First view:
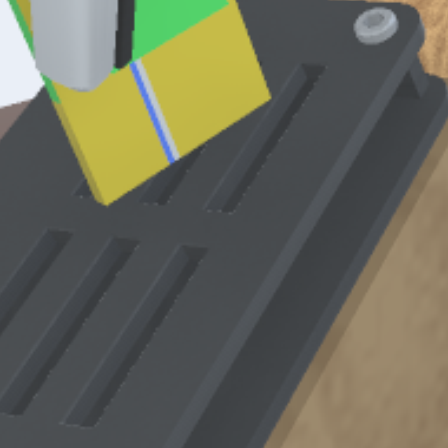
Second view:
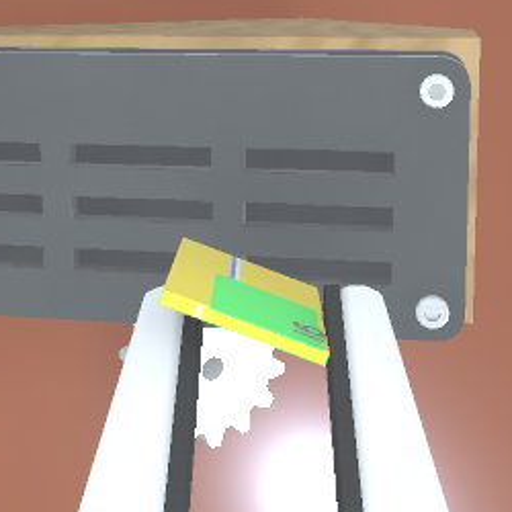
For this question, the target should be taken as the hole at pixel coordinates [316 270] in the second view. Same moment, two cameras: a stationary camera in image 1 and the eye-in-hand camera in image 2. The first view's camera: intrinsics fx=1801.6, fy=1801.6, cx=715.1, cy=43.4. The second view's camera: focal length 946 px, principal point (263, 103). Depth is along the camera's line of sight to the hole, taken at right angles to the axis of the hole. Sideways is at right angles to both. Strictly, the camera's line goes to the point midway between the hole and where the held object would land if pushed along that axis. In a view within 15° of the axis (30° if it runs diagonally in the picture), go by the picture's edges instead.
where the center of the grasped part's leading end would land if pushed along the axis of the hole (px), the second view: (256, 254)

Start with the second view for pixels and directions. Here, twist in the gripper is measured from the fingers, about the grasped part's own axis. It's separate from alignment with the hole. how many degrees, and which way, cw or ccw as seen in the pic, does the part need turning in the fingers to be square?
21° ccw

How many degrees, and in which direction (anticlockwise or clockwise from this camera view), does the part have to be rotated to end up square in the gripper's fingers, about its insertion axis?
21°, anticlockwise
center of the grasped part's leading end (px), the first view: (186, 149)
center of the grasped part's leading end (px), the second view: (248, 267)
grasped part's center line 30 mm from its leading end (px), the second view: (244, 323)

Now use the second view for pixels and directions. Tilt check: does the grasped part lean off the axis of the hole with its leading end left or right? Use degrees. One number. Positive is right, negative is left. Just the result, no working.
-7
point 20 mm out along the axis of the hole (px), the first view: (208, 12)

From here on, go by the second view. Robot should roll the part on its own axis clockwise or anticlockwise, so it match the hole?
anticlockwise

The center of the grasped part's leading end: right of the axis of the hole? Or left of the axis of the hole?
left

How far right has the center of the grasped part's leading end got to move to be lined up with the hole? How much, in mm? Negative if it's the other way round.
10.6
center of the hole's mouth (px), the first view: (267, 133)
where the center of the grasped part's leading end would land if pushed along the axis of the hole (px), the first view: (210, 194)
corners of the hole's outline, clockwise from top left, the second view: (243, 256), (391, 263), (391, 285), (243, 277)

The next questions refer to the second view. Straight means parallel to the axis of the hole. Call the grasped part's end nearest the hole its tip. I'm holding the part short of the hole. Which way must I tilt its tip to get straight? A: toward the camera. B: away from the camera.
A

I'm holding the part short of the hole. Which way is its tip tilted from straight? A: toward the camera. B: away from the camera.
B
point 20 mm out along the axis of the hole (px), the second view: (301, 310)
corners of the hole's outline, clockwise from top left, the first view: (300, 62), (326, 64), (231, 211), (203, 208)
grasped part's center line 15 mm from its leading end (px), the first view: (143, 41)

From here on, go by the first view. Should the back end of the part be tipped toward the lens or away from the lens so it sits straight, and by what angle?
Toward the lens, 9°

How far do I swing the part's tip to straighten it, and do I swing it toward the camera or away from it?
9°, away from the camera
